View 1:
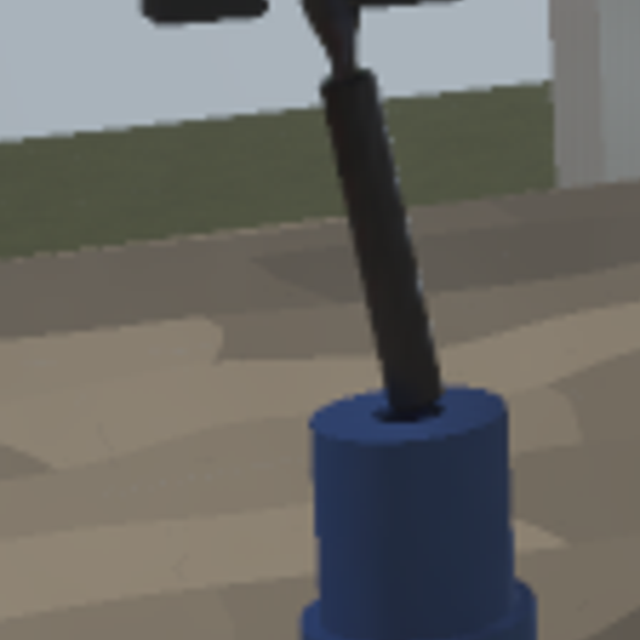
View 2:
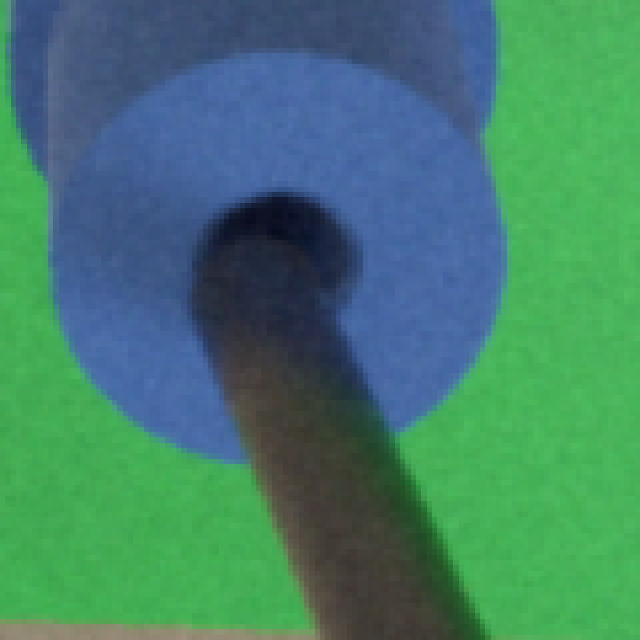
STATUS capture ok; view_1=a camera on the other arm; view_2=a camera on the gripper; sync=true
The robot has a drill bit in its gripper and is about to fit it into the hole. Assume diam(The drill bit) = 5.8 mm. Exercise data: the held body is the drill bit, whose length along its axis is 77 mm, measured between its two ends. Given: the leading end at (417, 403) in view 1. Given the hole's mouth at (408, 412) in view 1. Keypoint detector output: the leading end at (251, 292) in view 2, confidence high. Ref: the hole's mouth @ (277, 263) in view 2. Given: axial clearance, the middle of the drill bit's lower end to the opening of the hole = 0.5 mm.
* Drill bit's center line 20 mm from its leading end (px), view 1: (376, 213)
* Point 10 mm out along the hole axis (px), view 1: (403, 314)
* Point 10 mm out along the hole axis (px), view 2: (292, 382)
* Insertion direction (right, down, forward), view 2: [0.00, -0.28, 0.96]
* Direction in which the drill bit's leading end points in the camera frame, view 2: [-0.16, -0.27, 0.95]
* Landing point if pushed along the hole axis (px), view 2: (250, 286)
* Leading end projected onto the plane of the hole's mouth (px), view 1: (417, 408)

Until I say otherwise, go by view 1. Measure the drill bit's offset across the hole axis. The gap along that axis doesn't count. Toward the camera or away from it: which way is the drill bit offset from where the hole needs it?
Away

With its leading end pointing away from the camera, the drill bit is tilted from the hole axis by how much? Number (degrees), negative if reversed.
2

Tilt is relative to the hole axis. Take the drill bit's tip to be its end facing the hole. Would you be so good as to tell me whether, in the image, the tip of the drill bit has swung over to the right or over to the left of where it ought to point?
It has swung 9° over to the right.

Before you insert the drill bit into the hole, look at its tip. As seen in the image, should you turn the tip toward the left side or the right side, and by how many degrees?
The left side, 9 degrees
